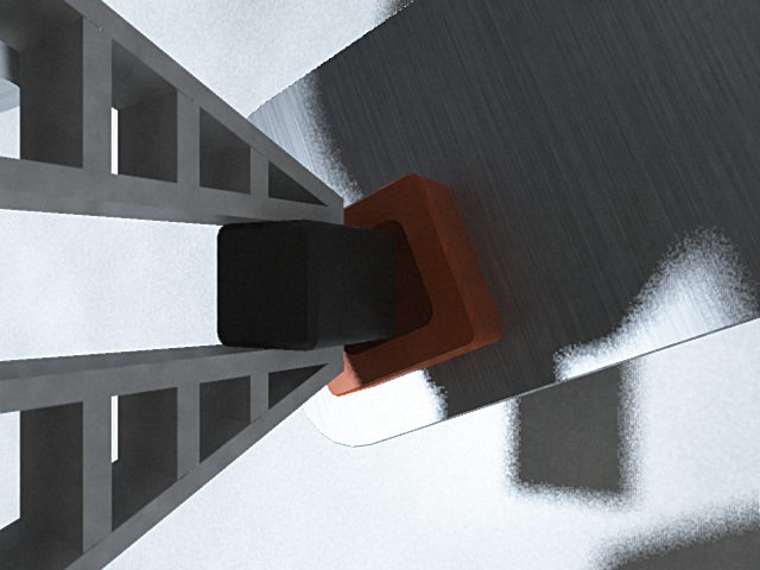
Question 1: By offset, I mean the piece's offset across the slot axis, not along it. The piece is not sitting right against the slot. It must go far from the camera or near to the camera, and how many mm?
Near to the camera, by 2 mm.
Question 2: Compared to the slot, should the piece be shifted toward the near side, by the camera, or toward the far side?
Toward the near side, 2 mm.
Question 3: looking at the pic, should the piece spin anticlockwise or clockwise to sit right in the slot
anticlockwise
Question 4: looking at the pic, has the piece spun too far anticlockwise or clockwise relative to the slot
clockwise
